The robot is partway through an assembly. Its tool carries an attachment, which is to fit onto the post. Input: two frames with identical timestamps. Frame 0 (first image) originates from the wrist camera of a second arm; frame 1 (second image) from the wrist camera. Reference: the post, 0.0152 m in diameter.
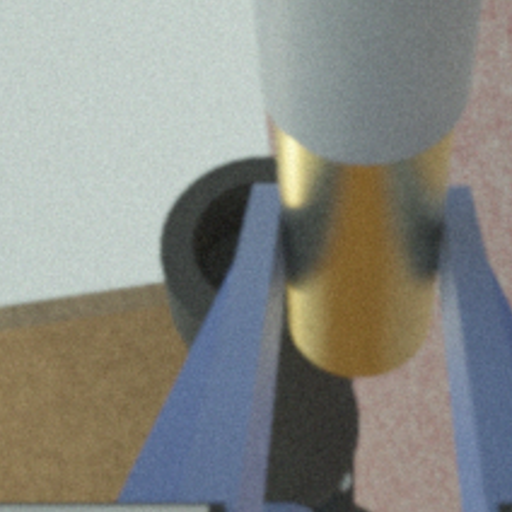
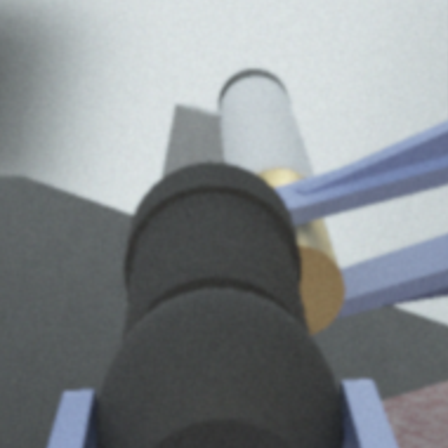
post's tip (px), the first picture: [360, 310]
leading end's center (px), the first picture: [263, 240]
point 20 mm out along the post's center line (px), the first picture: [358, 389]
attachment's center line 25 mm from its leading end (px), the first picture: [270, 336]
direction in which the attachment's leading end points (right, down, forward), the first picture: [0.02, -0.61, -0.79]
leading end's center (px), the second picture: [211, 242]
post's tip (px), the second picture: [295, 292]
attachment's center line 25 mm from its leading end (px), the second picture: [214, 308]
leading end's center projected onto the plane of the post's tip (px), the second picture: [210, 227]
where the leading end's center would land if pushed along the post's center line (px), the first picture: [260, 211]

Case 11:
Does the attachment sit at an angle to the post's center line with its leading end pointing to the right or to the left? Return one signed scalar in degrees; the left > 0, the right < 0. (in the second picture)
0

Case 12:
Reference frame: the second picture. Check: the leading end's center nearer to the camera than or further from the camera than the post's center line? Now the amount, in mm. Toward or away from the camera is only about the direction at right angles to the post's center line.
nearer, 12.2 mm

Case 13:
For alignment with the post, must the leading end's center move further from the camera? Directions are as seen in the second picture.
yes

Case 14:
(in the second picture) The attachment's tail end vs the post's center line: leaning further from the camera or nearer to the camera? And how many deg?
nearer, 1 degree
